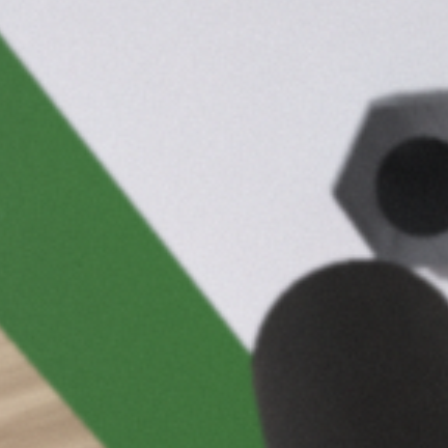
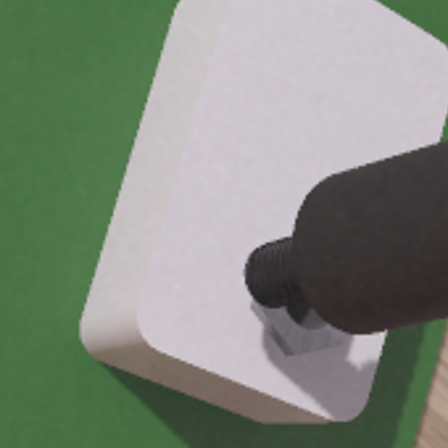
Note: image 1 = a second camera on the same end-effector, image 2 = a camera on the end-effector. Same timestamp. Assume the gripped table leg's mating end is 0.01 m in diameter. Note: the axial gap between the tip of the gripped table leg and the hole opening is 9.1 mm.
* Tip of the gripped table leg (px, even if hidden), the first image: (347, 307)
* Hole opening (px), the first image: (424, 187)
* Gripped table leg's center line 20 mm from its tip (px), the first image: (362, 367)
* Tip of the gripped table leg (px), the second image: (269, 276)
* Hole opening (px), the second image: (311, 296)
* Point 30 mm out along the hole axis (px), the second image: (426, 271)
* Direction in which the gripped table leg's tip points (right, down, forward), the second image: [-0.52, -0.03, 0.85]
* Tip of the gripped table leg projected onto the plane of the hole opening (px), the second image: (240, 284)
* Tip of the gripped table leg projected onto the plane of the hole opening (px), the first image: (344, 277)
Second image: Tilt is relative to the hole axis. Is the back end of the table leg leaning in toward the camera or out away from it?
away
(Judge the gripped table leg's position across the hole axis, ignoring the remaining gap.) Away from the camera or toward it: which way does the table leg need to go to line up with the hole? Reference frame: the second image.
away
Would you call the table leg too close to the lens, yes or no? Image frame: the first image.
No
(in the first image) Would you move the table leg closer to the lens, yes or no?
Yes
